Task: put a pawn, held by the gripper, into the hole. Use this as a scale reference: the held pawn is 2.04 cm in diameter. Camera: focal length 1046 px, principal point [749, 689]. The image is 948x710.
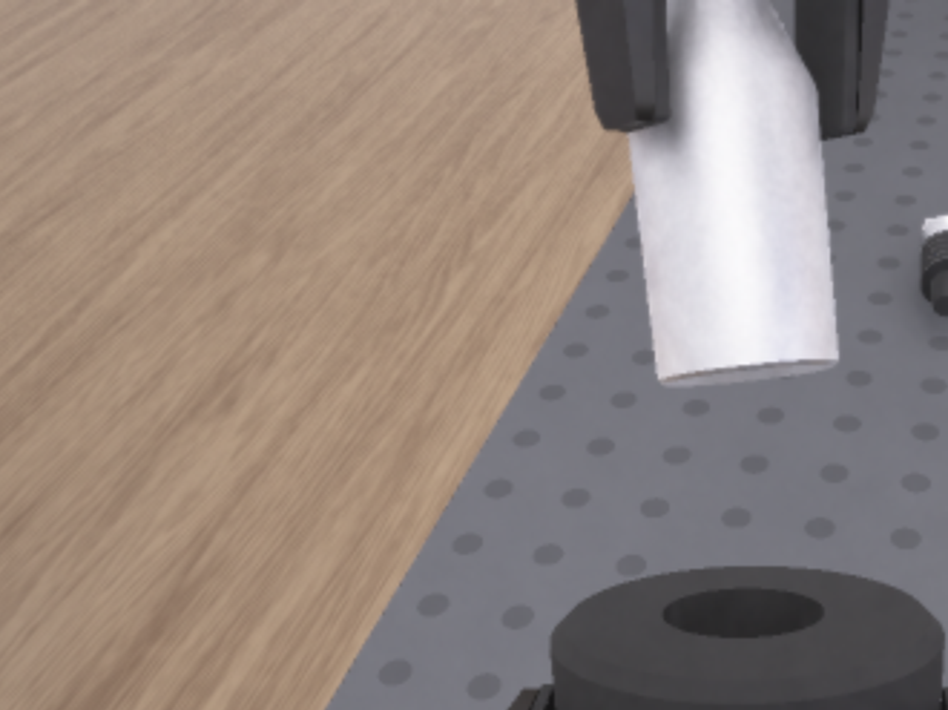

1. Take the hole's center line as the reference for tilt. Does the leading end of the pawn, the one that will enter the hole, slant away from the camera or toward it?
toward

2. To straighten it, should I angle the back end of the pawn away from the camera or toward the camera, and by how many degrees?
Toward the camera, 9 degrees

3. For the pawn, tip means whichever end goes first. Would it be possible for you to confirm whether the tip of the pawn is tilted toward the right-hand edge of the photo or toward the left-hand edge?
It is tilted toward the right-hand edge.

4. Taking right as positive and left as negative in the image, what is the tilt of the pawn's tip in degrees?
5°

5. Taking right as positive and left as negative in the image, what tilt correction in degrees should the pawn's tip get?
-5°

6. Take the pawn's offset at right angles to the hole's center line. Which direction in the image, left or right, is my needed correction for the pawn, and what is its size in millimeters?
Left, 1.1 mm

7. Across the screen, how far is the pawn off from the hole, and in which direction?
1.1 mm to the right

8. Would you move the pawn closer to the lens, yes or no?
No
